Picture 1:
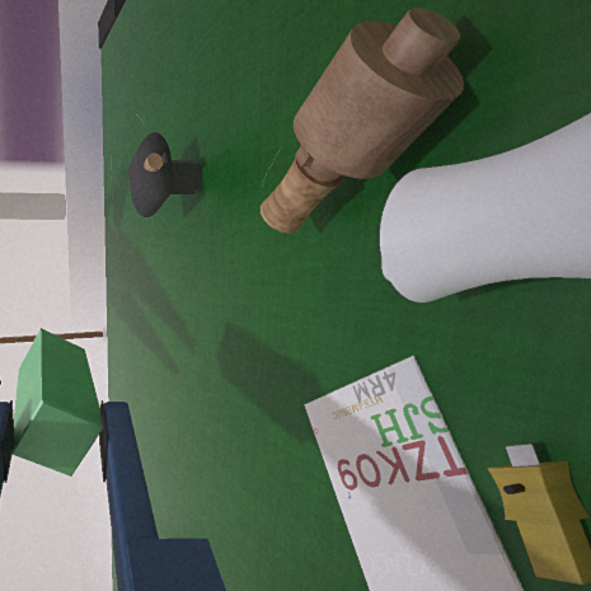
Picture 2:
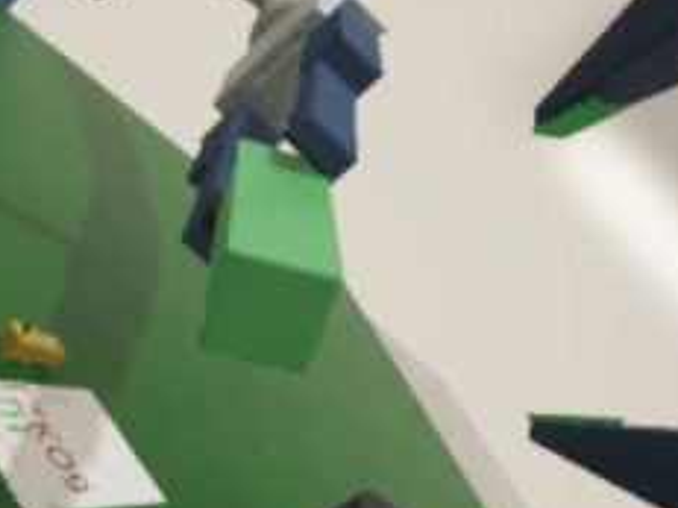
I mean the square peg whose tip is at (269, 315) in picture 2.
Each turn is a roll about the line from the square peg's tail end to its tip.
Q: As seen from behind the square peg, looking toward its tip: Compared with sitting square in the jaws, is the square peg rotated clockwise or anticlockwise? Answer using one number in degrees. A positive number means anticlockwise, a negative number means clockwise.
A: -28.1
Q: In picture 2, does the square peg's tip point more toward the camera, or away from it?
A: toward
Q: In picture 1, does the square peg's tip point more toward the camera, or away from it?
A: away
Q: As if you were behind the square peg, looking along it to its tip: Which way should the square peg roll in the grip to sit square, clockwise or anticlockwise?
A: anticlockwise
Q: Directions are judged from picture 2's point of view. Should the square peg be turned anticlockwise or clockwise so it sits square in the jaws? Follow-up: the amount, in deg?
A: clockwise, 28.1 deg
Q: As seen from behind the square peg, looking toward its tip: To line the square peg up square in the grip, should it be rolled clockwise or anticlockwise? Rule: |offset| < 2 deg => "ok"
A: anticlockwise
